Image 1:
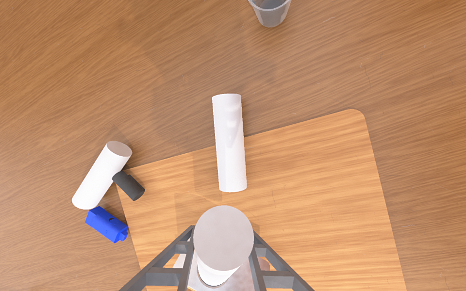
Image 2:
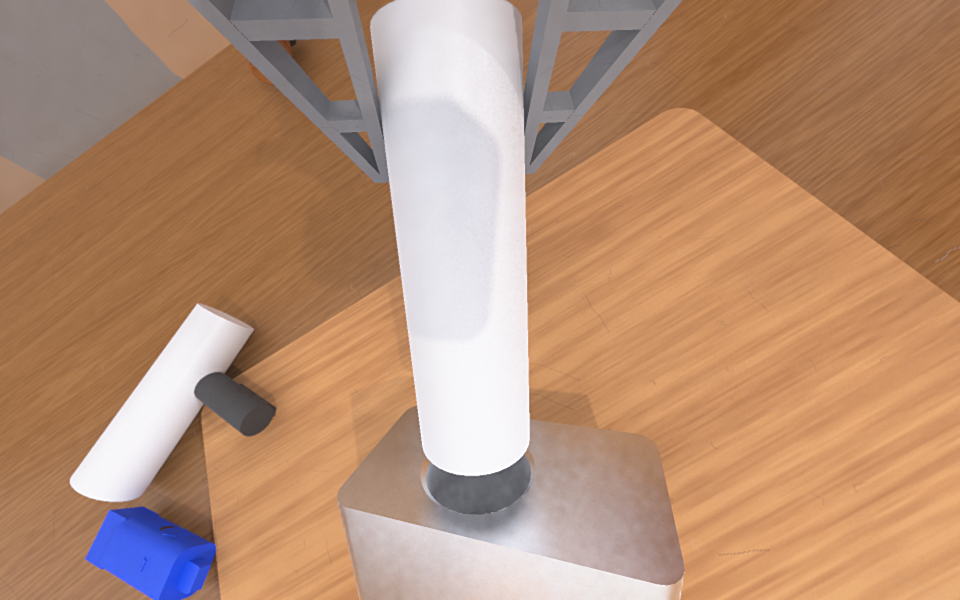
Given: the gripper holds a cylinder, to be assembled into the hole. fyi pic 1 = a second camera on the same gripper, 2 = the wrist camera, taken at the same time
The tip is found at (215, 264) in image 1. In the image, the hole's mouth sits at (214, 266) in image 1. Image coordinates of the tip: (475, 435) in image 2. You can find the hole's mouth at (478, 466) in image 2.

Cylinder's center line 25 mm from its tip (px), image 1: (216, 259)
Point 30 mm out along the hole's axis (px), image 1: (216, 260)
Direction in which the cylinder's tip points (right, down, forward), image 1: [-0.12, 0.65, 0.75]
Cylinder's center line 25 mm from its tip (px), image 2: (469, 351)
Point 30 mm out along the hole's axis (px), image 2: (471, 369)
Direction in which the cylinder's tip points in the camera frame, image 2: [0.06, 0.95, 0.30]
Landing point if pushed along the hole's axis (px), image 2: (478, 466)
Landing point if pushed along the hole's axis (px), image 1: (214, 266)
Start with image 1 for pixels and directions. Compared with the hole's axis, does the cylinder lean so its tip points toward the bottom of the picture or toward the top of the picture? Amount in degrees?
0 deg
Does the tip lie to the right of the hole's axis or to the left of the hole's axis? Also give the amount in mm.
0 mm
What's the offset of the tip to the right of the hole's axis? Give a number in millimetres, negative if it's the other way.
0
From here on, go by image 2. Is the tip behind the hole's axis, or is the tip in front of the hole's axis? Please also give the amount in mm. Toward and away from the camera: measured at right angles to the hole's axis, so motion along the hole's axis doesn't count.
0 mm
